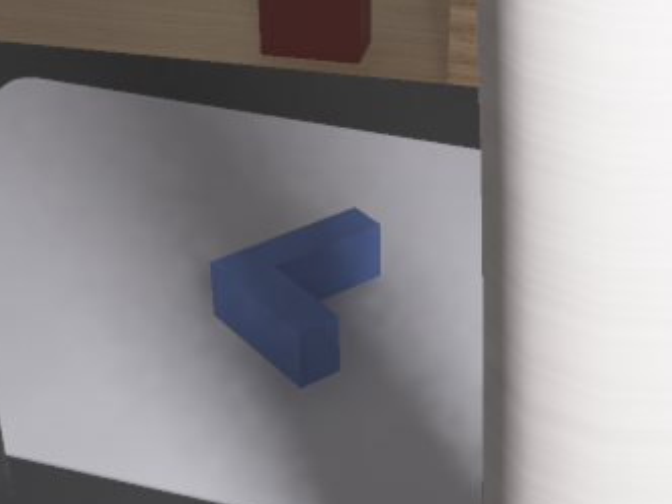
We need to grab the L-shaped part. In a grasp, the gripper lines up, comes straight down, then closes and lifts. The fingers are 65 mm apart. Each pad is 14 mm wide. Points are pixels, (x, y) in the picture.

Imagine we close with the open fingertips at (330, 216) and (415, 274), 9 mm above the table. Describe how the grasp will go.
It's held firmly, and lifts cleanly.
